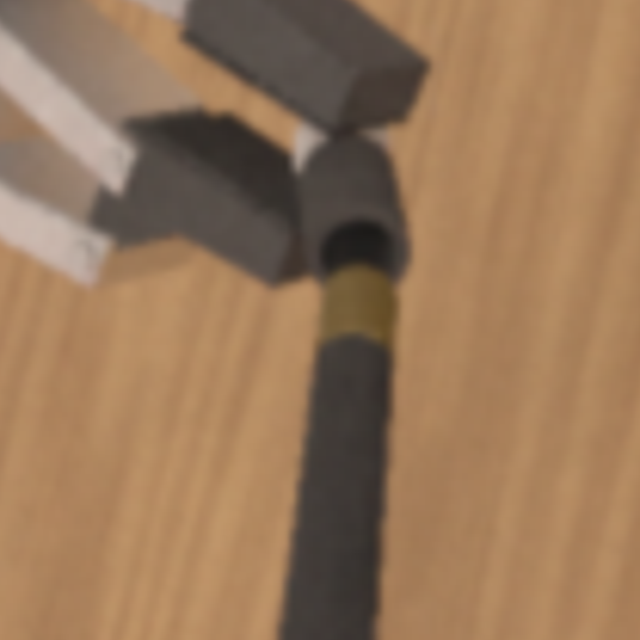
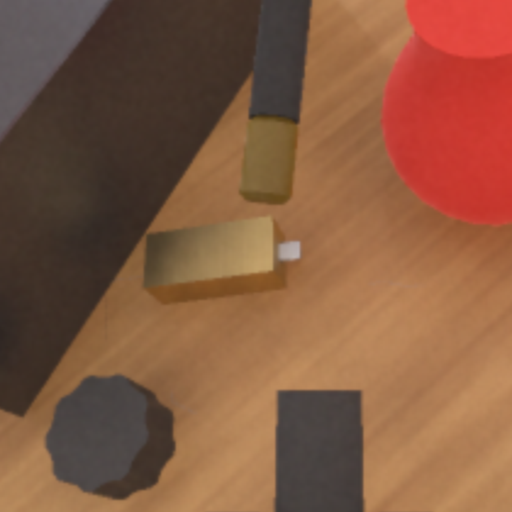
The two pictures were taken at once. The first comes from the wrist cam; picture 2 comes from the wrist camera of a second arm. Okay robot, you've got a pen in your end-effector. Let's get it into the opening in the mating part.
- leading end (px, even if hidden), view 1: [360, 296]
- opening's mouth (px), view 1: [359, 254]
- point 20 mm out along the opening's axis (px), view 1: [373, 339]
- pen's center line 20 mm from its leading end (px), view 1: [349, 408]
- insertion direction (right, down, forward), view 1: [-0.04, -0.43, 0.90]
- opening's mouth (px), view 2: [319, 390]
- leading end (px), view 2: [264, 201]
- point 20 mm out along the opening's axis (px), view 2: [319, 256]
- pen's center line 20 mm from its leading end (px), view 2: [278, 78]
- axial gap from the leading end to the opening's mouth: 28 mm
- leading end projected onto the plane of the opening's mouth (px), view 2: [260, 391]
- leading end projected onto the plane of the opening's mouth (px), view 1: [342, 181]
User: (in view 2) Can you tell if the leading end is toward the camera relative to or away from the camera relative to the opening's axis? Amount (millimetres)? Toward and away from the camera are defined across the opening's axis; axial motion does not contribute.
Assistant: 5 mm toward
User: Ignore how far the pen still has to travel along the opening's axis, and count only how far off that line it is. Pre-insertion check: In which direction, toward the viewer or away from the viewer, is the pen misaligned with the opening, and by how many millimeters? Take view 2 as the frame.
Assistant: Toward the viewer, 5 mm
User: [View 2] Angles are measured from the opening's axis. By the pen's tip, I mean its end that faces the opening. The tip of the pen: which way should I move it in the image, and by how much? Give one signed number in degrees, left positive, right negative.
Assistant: -5°
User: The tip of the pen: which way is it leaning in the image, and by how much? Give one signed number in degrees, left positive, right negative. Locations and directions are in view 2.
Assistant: 5°
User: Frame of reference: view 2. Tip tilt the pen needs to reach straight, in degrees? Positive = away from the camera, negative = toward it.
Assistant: -6°
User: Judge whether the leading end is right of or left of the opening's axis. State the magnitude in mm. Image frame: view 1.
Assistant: 1 mm left
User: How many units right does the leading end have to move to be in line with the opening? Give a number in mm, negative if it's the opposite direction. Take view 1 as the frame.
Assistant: 1
